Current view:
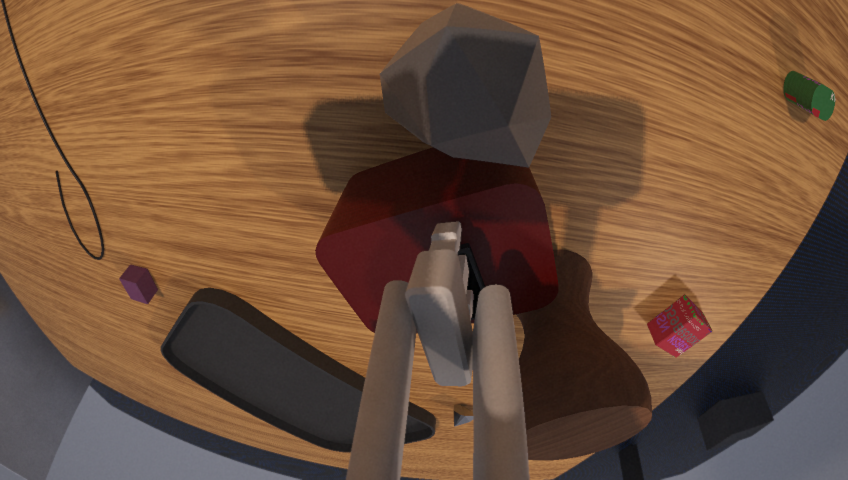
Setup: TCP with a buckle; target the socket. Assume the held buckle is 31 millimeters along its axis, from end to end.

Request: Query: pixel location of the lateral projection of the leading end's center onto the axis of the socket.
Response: (469, 304)
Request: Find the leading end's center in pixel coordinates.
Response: (456, 263)
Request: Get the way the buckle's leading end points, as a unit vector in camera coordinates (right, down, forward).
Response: [0.18, -0.55, 0.81]
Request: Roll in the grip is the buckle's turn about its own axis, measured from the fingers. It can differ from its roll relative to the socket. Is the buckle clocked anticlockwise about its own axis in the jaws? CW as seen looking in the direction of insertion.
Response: Yes
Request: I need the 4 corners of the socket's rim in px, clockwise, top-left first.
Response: (443, 257), (466, 252), (490, 314), (470, 318)
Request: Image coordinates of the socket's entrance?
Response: (468, 288)
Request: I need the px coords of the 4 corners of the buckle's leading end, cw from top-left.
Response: (435, 223), (459, 221), (473, 297), (452, 298)
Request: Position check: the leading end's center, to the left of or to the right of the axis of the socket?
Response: Left
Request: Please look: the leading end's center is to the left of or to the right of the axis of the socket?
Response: Left
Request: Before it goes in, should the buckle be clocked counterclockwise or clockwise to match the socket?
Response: counterclockwise
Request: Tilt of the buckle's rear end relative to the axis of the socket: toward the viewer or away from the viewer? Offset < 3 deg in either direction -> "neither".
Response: Toward
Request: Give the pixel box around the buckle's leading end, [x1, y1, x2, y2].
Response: [435, 221, 473, 298]
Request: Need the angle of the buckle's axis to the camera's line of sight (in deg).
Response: 38
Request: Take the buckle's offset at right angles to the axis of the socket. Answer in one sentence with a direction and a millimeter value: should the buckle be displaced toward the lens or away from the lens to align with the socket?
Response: It should be displaced 18.1 mm away from the lens.
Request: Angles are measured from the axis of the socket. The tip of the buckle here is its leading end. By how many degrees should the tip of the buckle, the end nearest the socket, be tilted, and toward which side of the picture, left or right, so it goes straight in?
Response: 6° to the left
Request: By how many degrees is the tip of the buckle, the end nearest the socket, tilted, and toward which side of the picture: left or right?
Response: 6° to the right
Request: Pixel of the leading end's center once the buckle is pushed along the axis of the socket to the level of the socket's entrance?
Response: (456, 247)
